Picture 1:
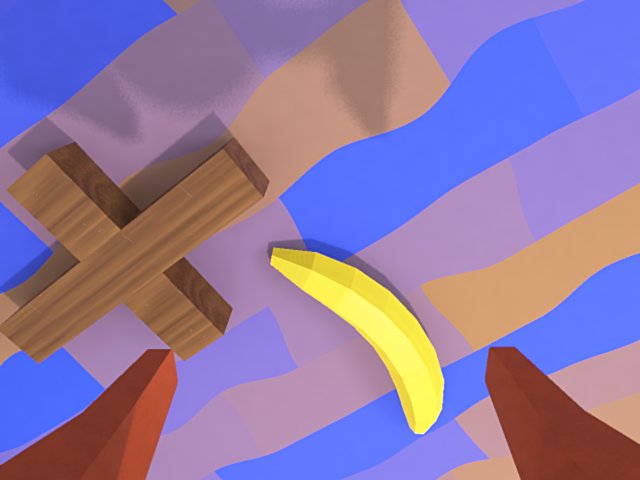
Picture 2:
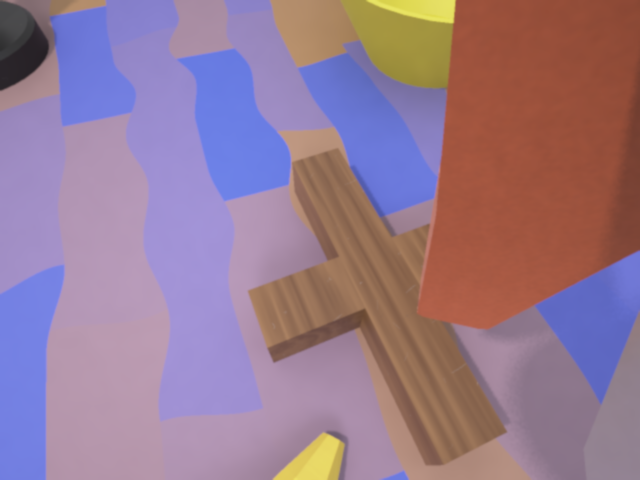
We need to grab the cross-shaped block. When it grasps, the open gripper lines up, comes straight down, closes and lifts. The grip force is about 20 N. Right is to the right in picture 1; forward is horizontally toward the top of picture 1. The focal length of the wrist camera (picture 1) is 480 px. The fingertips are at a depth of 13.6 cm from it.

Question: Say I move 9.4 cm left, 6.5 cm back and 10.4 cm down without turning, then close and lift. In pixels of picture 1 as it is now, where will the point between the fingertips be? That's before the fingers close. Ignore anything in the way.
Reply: (152, 339)

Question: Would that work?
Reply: No.

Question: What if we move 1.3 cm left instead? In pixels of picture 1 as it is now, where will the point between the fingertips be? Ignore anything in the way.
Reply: (285, 363)
